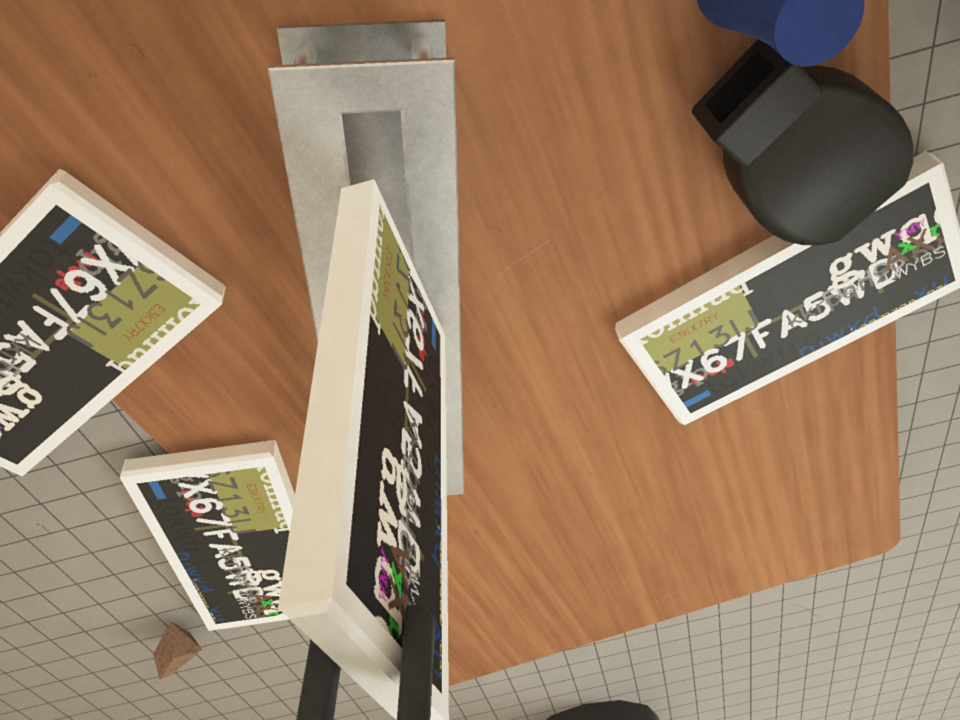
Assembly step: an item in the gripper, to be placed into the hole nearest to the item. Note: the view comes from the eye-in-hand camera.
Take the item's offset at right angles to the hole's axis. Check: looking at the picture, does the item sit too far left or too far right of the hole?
Too far right

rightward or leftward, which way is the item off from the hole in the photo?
rightward

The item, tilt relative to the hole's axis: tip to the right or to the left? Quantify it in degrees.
right, 4°

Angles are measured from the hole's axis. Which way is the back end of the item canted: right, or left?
It's canted left.

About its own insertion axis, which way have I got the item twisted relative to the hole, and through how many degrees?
Counterclockwise, through 16 degrees.

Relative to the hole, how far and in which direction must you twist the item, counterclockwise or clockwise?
Twist it 16° clockwise.

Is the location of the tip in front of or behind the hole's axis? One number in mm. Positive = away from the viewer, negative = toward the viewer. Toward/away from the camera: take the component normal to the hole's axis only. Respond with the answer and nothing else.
10.1

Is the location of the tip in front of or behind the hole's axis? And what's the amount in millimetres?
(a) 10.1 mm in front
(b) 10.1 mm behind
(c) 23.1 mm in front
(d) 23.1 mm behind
b

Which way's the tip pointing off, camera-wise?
Toward the camera.

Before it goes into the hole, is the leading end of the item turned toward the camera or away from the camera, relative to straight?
toward

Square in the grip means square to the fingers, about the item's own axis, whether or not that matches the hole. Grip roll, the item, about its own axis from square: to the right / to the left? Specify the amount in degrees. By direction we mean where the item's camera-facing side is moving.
left, 16°
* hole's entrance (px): (382,225)
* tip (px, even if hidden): (398,265)
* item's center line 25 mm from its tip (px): (394,338)
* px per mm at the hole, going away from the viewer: 3.7
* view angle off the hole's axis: 31°
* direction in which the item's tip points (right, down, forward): [-0.04, -0.72, 0.69]
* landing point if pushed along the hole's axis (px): (397,261)
